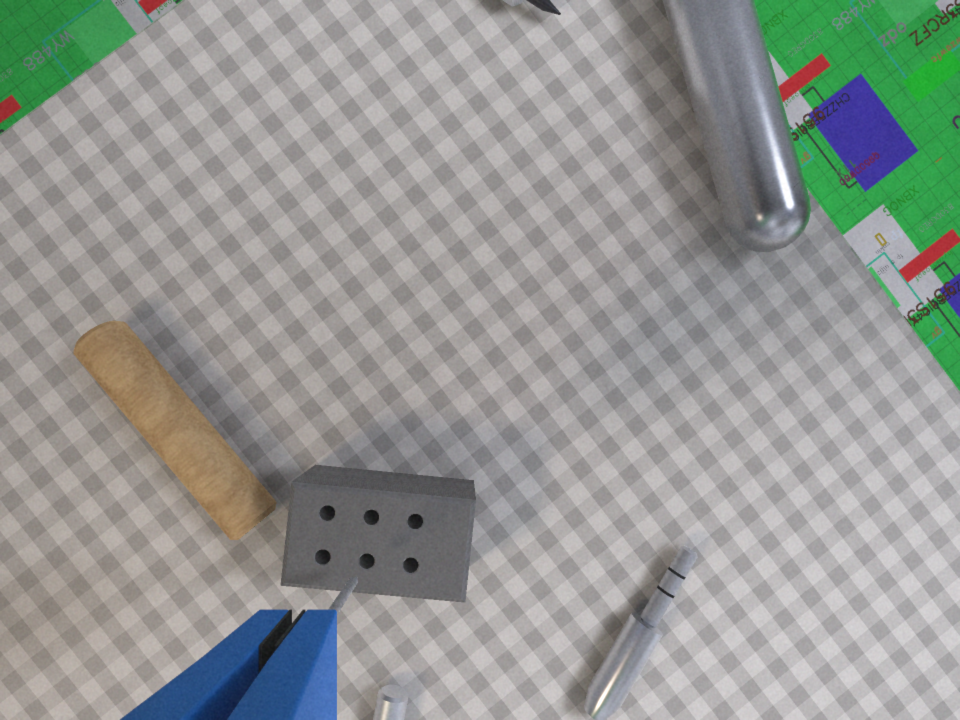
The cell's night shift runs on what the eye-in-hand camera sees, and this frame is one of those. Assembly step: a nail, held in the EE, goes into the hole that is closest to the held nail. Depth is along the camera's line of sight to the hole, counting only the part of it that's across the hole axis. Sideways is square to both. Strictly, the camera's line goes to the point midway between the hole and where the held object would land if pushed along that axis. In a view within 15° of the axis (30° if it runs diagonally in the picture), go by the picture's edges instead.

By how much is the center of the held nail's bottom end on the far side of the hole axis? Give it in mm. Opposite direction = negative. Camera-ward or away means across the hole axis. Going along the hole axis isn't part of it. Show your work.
Tip at (356, 576), hole at (366, 561)
Gap along the axis ≈ 9.3 mm
Pushed straight in, it lands at (361, 566)
Its miss has a component of 6.4 px away from the camera
Scale that way ≈ 3.35 px/mm
Offset = 6.4 / 3.35 = 1.9 mm
Answer: 1.9

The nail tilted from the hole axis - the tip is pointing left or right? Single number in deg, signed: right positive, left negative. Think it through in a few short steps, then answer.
Tip at (356, 576)
20 mm back along its center line: (339, 602)
If it were straight, that would be at (343, 603)
The difference has a component of 4.3 px left
At about 3.94 px/mm, that's 4.3 / 3.94 = 1.1 mm
Its back end leans asin(1.1 / 20) = 3° that way, so its tip points right
Answer: 3
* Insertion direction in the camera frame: [-0.03, 0.00, 1.00]
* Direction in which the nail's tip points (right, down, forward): [0.02, 0.02, 1.00]
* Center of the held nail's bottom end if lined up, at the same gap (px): (361, 571)
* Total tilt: 3°
